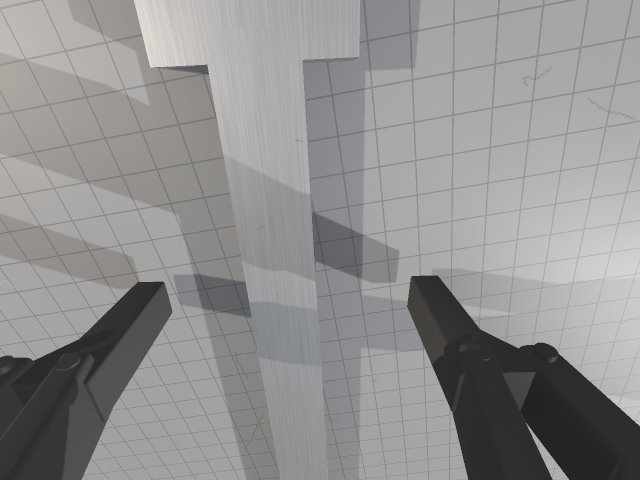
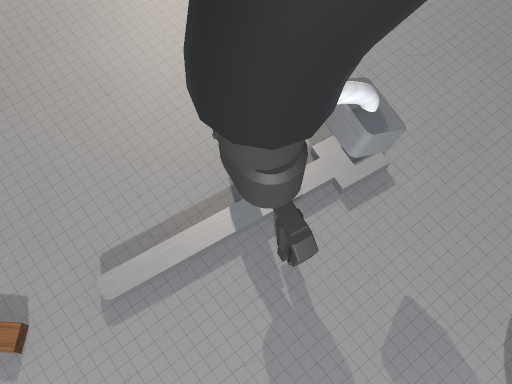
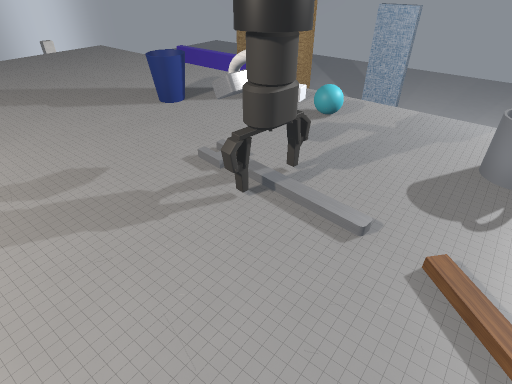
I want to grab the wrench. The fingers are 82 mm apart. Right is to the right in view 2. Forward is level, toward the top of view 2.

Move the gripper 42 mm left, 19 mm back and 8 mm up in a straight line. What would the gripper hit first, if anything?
Nothing
